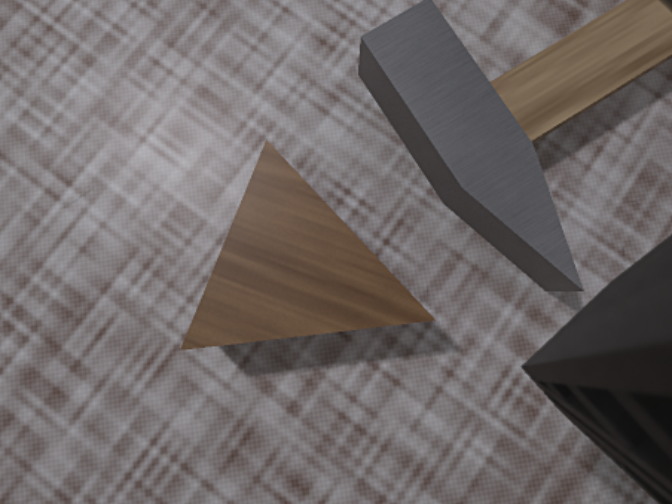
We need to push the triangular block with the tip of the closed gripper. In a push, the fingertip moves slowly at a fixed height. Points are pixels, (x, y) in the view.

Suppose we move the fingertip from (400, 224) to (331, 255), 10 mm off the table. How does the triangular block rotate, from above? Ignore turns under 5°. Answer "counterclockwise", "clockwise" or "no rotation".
no rotation
